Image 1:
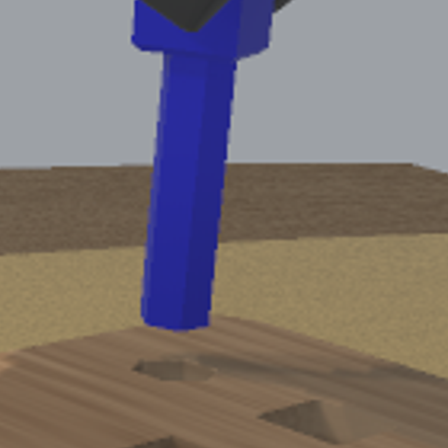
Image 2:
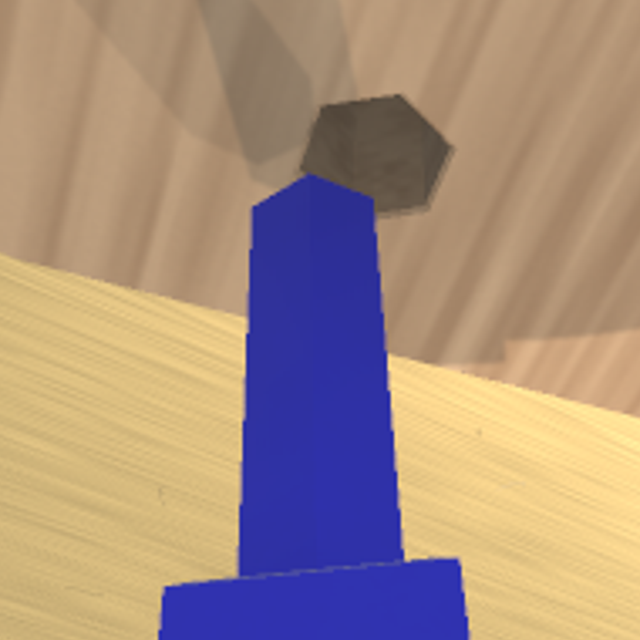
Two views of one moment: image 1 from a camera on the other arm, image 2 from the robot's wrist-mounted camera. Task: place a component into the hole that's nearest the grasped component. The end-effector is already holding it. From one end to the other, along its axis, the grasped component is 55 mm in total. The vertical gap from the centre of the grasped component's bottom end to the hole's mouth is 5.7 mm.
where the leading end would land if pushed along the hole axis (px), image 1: (170, 359)
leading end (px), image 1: (174, 319)
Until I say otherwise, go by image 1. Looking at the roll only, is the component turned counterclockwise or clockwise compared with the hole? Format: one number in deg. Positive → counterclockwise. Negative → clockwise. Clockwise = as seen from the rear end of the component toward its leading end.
22
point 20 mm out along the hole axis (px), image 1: (188, 227)
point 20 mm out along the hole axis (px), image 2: (371, 330)
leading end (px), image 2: (316, 231)
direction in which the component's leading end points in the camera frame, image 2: [-0.12, -0.66, 0.74]
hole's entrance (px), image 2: (374, 160)
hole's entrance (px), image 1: (174, 369)
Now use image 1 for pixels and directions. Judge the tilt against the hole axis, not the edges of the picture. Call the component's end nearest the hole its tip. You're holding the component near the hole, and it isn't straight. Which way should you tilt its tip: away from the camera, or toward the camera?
toward
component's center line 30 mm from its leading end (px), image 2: (324, 532)
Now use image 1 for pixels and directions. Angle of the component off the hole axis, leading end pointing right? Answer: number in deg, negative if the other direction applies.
0
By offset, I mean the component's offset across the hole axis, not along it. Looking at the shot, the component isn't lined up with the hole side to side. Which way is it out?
Left
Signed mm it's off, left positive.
0.7 mm
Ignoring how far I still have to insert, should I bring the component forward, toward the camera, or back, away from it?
I should bring it forward.
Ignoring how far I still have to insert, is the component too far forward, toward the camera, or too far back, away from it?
It's too far back.
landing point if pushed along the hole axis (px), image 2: (319, 187)
